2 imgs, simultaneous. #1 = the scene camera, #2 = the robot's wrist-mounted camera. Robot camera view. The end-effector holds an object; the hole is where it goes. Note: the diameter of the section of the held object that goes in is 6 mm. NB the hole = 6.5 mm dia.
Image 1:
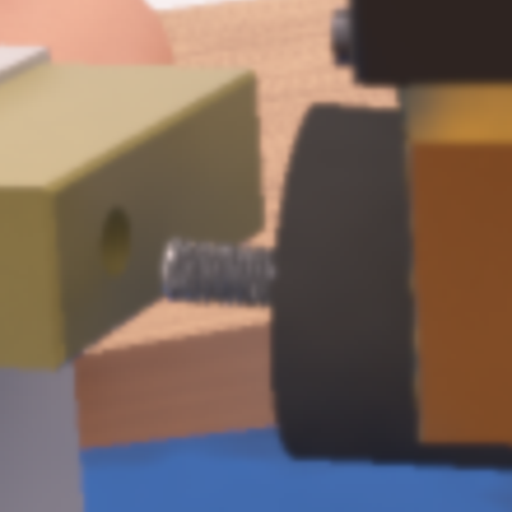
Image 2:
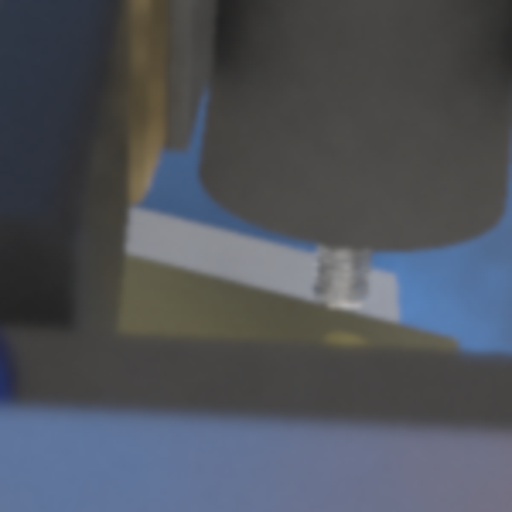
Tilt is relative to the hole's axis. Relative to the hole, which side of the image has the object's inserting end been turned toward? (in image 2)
Right
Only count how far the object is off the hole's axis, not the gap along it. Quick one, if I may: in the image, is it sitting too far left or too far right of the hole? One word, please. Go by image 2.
left
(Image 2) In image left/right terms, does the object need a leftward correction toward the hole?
No
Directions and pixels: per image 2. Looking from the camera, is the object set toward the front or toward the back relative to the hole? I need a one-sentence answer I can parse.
It is set toward the back.
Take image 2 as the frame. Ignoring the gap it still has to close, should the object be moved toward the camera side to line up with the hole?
Yes
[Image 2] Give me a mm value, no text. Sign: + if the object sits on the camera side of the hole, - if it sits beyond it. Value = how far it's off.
-2.8
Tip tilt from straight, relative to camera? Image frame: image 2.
2° toward the camera.
